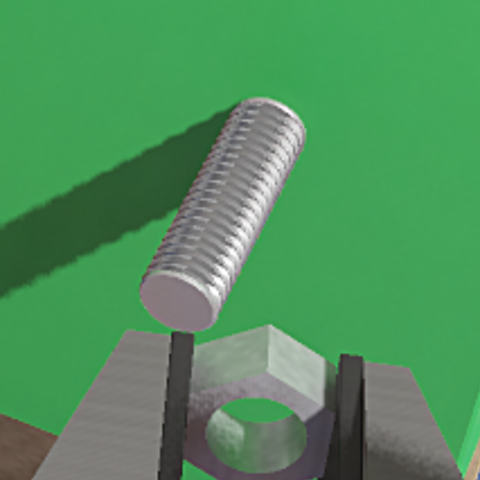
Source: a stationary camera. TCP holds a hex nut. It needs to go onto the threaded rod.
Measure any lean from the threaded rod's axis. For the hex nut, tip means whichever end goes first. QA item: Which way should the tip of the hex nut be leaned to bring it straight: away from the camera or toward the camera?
The tip should be leaned 14.3° toward the camera.

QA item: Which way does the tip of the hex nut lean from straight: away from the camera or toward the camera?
The tip leans 14.3° away from the camera.

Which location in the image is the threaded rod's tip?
[176, 303]

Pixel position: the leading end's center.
[259, 385]

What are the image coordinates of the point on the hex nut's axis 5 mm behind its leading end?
[257, 422]

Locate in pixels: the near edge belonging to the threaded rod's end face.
[187, 280]

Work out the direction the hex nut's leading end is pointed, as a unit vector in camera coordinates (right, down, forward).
[0.13, -0.55, 0.82]

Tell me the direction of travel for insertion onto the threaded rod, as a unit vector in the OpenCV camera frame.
[0.42, -0.64, 0.65]

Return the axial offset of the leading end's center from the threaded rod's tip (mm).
5 mm

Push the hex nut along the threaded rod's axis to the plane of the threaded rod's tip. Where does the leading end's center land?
[278, 344]

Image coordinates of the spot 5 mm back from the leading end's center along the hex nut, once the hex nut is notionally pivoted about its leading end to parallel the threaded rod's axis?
[240, 425]

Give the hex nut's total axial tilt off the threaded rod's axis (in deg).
19.7 degrees
